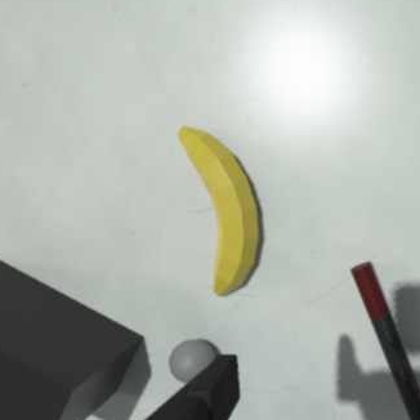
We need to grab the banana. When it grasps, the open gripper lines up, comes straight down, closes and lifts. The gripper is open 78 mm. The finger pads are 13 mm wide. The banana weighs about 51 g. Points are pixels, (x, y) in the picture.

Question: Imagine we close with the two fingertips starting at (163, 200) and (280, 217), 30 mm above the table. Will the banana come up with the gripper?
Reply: No.
